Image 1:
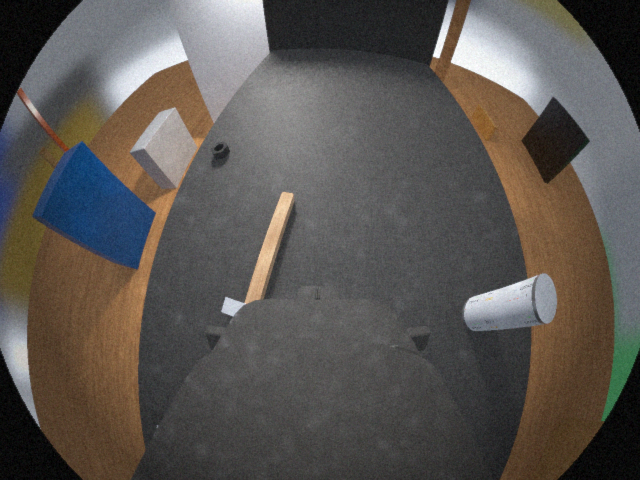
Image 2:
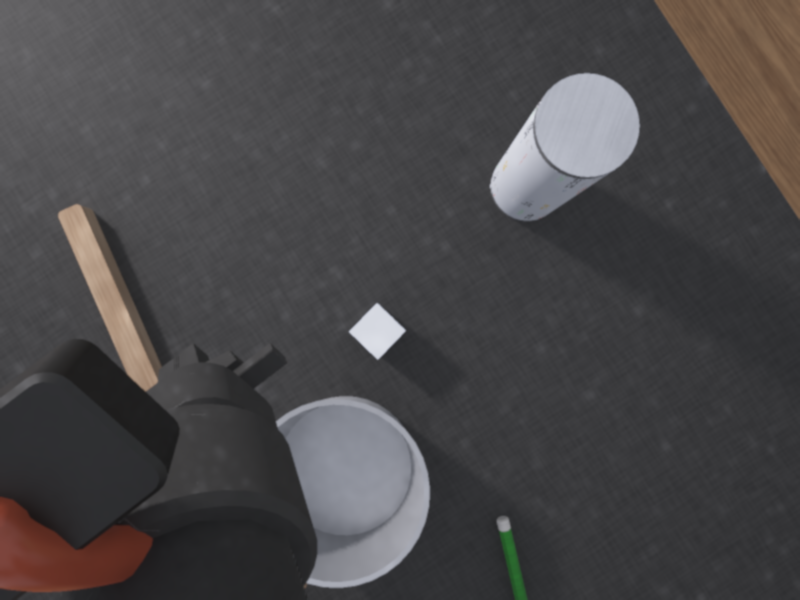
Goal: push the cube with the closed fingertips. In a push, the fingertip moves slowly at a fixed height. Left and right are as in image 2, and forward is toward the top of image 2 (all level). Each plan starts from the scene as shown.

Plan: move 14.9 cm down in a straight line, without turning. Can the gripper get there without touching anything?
No.

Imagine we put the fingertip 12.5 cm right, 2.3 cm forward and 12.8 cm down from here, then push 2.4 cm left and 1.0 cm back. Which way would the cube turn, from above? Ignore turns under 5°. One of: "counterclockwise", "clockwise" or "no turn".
clockwise
